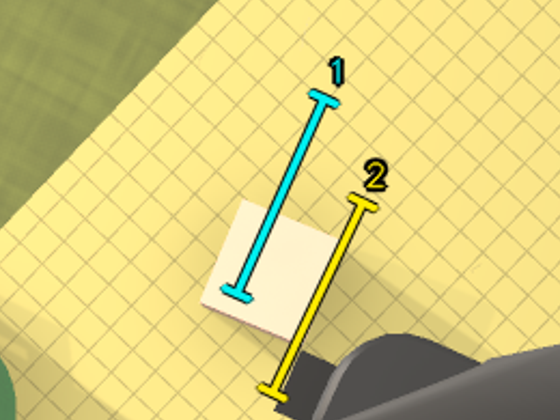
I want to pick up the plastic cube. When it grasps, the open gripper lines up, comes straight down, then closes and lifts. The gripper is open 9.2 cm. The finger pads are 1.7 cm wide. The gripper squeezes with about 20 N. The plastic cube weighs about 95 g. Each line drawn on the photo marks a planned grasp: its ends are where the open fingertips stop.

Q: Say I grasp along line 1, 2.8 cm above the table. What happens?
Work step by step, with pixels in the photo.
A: Open fingertips: (236, 293) and (324, 98)
Way in: a finger hits the plastic cube at (251, 303).
Answer: A finger hits the plastic cube on the way in.
